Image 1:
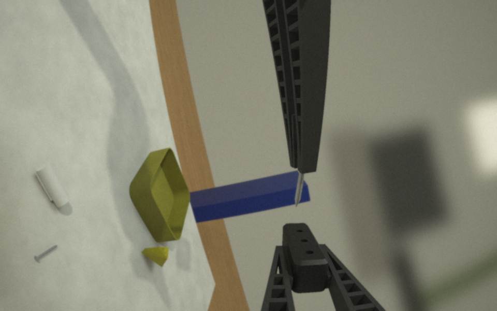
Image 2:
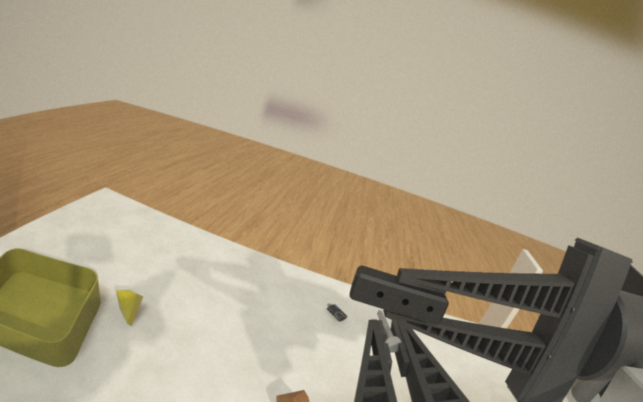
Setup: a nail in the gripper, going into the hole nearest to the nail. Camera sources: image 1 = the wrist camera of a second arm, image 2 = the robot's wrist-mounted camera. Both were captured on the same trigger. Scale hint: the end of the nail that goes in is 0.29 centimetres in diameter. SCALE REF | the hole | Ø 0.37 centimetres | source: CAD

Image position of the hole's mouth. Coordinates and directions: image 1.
(299, 231)
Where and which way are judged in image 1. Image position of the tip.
(296, 206)
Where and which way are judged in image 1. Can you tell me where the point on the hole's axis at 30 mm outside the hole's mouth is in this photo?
(301, 177)
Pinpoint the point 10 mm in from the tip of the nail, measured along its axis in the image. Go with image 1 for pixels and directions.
(299, 189)
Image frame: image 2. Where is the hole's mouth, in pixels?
(380, 294)
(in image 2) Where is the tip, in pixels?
(378, 310)
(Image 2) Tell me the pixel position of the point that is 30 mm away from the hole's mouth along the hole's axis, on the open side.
(379, 320)
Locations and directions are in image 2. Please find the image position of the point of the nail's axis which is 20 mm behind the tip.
(385, 326)
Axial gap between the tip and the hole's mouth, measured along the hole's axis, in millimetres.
14 mm
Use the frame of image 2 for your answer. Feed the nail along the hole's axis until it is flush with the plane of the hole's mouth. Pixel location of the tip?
(379, 299)
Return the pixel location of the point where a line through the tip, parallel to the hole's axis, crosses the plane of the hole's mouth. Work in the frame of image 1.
(295, 231)
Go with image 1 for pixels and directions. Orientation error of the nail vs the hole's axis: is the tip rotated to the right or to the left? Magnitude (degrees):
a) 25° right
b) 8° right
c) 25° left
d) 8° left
d
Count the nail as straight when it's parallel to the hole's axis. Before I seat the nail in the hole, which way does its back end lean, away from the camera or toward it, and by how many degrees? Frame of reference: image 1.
Toward the camera, by 6 degrees.
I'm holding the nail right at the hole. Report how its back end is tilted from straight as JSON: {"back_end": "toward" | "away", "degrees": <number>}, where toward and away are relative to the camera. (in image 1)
{"back_end": "toward", "degrees": 6}
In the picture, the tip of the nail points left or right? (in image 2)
left
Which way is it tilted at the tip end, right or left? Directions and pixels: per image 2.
left
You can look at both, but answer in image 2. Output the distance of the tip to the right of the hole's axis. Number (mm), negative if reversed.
-1
